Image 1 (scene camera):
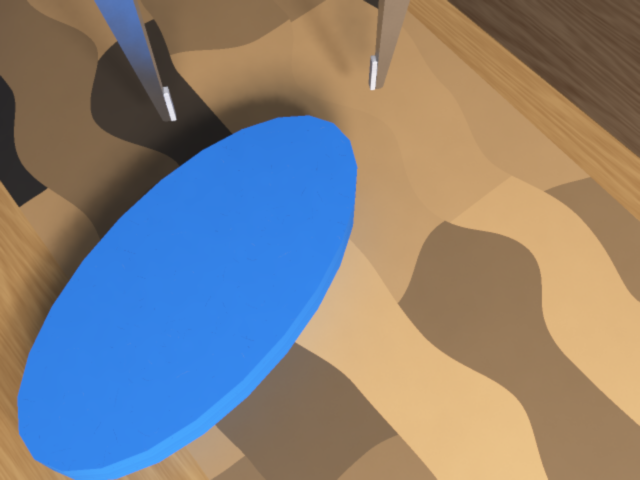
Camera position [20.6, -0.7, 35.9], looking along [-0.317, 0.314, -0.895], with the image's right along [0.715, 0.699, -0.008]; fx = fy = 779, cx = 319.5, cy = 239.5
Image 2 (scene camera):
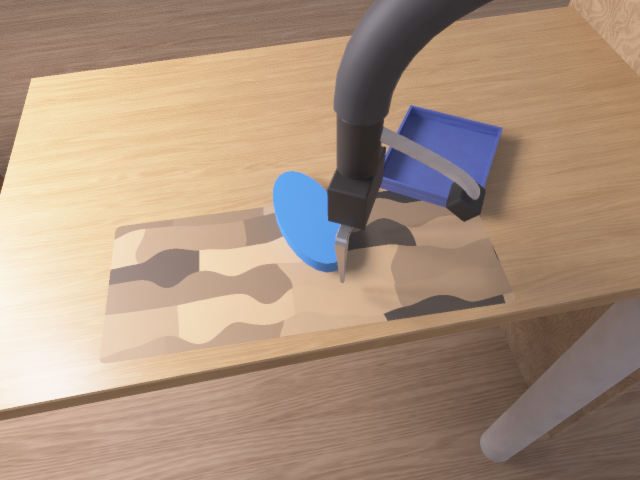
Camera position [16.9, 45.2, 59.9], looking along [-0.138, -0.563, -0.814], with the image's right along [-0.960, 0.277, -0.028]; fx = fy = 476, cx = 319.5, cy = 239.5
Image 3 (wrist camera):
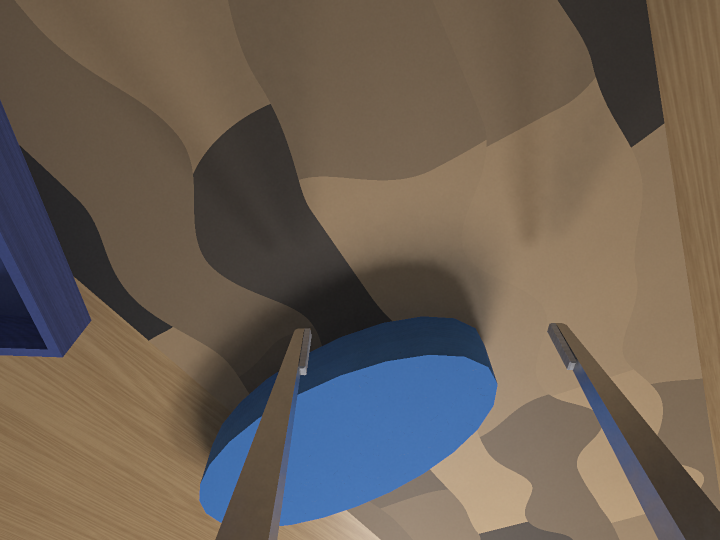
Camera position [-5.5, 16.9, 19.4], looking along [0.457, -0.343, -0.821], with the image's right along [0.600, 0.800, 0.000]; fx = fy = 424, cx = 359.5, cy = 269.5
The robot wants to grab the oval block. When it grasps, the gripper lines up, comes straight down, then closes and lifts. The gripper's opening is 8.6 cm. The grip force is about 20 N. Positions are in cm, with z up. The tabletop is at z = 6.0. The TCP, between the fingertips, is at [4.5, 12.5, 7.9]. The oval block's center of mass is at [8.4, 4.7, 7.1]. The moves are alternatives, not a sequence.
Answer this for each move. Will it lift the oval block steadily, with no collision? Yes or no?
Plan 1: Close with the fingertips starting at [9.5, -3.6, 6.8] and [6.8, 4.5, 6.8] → No
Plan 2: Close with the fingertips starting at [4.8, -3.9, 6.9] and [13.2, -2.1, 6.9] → No
